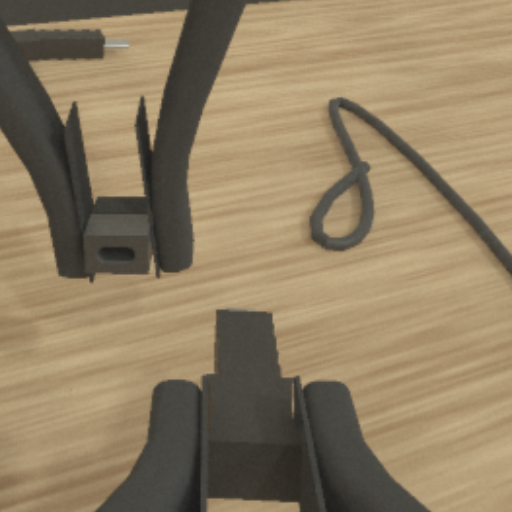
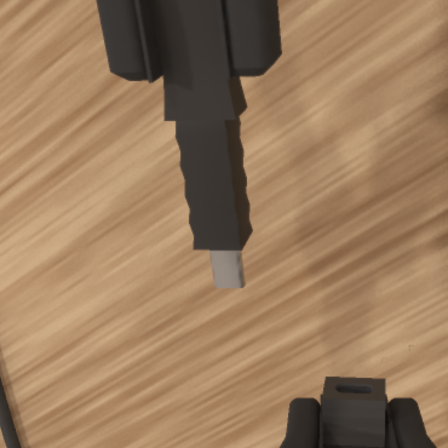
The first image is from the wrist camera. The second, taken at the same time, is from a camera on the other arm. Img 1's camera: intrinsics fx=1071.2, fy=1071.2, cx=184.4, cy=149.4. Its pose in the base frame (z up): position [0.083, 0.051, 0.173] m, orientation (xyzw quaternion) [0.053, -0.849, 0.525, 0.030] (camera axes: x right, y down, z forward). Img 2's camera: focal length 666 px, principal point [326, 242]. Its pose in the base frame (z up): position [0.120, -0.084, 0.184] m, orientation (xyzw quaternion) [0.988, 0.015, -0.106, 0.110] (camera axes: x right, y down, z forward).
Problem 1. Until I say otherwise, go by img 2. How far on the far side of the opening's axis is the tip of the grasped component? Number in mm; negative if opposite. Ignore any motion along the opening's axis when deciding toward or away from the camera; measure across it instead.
+5.4

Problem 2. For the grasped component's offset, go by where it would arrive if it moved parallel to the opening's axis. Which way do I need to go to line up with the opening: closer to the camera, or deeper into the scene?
Closer to the camera.

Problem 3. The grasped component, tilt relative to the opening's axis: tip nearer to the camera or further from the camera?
Further

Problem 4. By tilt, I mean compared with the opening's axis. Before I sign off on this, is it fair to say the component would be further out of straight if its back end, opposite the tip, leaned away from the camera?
No

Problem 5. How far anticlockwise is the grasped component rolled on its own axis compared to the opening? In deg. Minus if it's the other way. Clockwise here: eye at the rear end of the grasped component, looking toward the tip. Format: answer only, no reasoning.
-3

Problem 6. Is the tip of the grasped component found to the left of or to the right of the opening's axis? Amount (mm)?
27.2 mm left

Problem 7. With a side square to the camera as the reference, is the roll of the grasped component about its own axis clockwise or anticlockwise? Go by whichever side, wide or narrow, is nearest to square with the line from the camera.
Clockwise

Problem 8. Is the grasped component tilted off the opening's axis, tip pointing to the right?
Yes

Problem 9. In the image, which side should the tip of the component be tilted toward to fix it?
Left
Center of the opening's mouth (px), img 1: [116, 254]
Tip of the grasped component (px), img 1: [241, 313]
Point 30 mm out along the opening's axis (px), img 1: [98, 319]
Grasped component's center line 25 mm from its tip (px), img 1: [245, 366]
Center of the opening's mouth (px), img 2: [354, 388]
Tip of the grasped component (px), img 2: [230, 285]
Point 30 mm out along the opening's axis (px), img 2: [354, 266]
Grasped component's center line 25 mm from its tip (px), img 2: [215, 179]
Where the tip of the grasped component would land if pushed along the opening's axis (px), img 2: [236, 381]
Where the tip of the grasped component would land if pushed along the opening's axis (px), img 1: [241, 261]
